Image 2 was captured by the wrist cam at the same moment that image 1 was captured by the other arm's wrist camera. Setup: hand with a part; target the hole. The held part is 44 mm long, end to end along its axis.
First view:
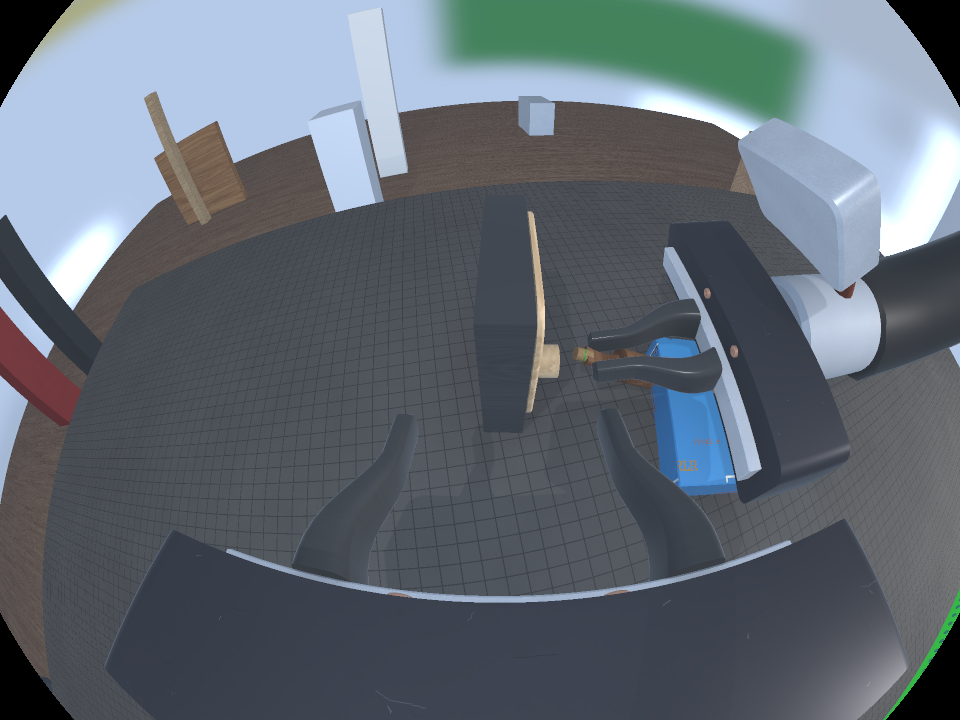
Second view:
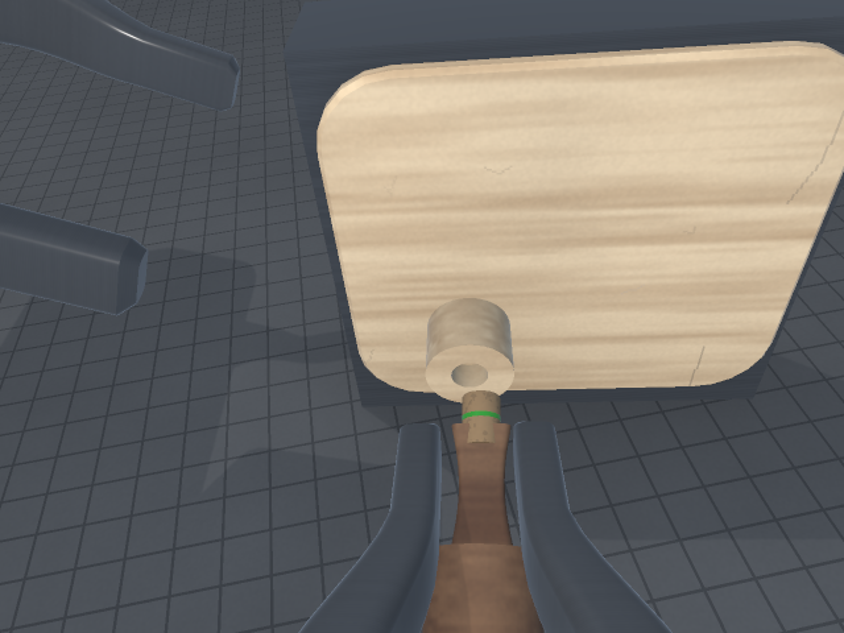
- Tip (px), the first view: (575, 353)
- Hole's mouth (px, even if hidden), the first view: (557, 361)
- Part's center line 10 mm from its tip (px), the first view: (594, 357)
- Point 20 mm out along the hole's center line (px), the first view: (599, 361)
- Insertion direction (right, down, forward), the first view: [-1.00, -0.02, 0.07]
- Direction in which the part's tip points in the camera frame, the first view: [-0.96, -0.22, -0.17]
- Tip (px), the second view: (481, 396)
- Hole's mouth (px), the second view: (469, 375)
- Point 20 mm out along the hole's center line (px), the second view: (471, 476)
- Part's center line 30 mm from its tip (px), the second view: (482, 601)
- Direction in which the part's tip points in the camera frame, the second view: [0.03, -0.89, 0.46]
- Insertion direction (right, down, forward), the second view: [0.03, -0.70, 0.72]
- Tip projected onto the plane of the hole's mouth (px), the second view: (479, 359)
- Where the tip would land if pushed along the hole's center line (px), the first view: (558, 352)
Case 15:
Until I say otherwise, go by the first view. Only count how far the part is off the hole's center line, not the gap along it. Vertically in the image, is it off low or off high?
High
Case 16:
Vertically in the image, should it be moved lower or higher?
Lower
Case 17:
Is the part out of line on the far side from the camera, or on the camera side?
On the camera side, 2.2 mm.
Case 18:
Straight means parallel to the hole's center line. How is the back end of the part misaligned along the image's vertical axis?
Tilted down
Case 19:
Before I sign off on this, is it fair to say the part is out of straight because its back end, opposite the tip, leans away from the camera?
Yes
